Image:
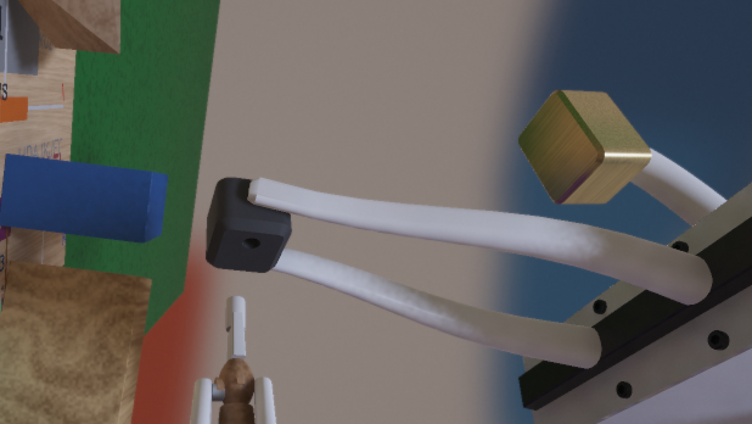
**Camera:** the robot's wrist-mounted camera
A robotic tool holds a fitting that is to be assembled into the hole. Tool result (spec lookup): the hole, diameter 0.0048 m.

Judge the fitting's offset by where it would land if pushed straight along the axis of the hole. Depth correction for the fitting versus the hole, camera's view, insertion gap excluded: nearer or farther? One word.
farther
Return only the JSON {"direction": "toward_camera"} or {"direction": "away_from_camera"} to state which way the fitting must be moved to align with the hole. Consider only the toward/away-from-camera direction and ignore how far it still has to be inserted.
{"direction": "away_from_camera"}
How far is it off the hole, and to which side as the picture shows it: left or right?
4.3 mm to the left
